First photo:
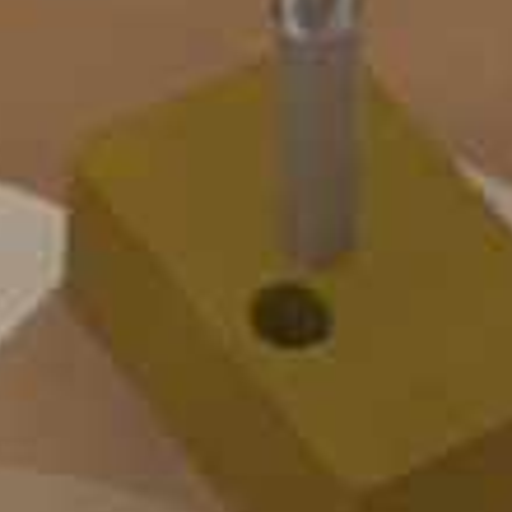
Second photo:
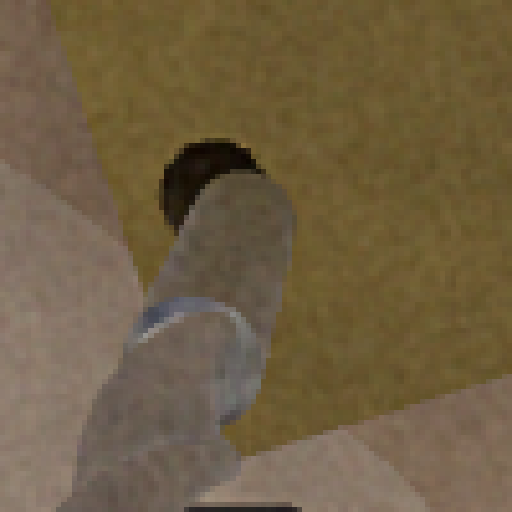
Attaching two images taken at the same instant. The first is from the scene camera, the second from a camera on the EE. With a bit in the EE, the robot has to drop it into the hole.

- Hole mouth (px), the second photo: (214, 193)
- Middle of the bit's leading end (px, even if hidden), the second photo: (244, 221)
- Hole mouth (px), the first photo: (291, 315)
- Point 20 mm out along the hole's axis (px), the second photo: (226, 225)
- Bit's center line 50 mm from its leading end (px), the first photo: (317, 19)
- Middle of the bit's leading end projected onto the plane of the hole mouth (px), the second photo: (233, 196)
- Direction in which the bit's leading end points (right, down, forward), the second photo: [0.12, -0.23, 0.96]
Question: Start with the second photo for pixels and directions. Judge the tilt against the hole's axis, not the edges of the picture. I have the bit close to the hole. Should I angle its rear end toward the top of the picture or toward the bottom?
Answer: Top
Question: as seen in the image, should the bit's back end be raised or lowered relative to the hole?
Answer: it should be raised.
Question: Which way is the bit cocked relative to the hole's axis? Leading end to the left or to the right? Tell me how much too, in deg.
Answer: Right, 10°
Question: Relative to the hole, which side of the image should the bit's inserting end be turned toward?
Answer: Left
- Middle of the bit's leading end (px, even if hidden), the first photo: (320, 244)
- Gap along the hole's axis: 16.1 mm
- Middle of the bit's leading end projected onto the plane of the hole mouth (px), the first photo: (306, 314)
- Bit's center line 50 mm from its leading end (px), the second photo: (196, 354)
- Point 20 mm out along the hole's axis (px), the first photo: (308, 228)
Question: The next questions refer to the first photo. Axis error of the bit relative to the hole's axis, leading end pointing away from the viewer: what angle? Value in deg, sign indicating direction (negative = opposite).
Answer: 7
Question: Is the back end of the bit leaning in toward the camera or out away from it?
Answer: toward
